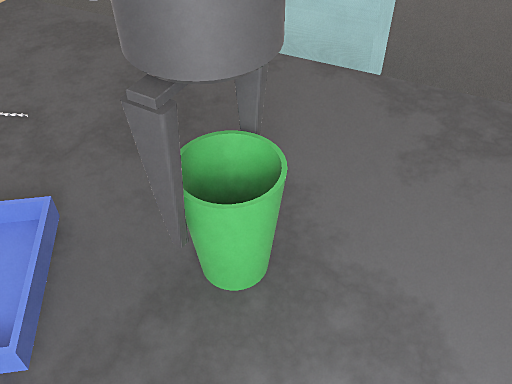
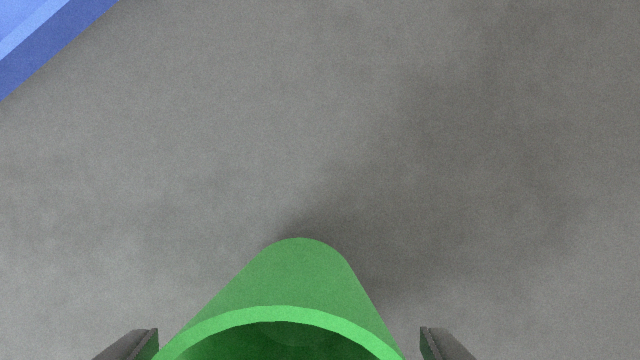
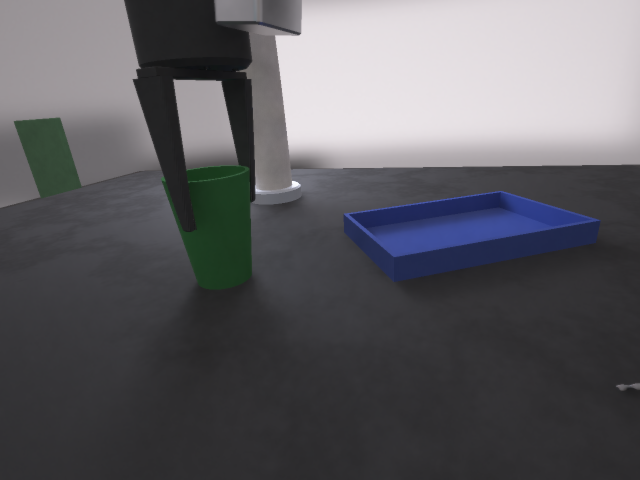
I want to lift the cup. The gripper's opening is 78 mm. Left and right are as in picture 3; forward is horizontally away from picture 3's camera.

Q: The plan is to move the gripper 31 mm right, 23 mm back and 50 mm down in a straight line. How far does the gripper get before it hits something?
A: All the way
